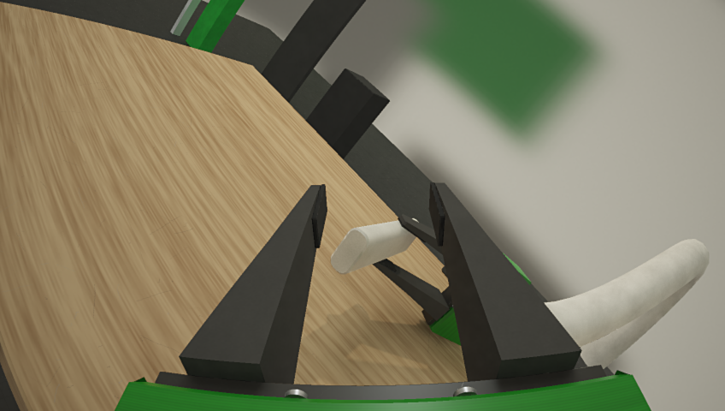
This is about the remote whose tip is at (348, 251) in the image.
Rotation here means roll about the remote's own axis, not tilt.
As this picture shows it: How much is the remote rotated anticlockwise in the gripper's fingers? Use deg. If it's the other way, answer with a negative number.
6
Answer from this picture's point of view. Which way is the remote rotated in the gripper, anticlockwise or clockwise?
Anticlockwise
